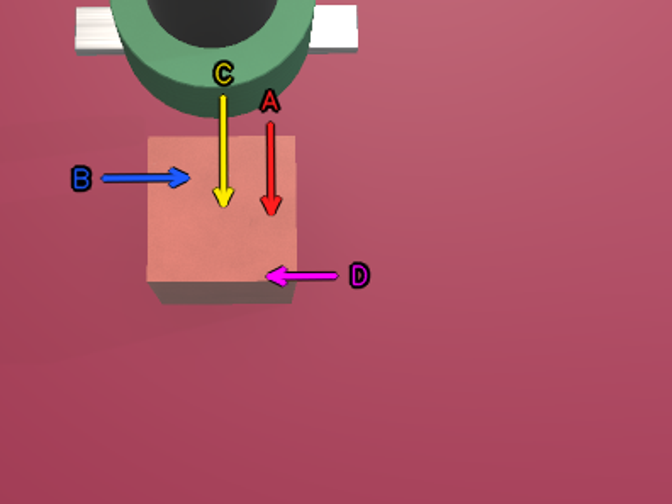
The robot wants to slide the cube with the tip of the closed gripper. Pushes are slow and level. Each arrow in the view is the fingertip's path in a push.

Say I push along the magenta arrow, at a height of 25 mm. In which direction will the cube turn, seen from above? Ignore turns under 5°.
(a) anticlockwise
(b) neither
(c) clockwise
c
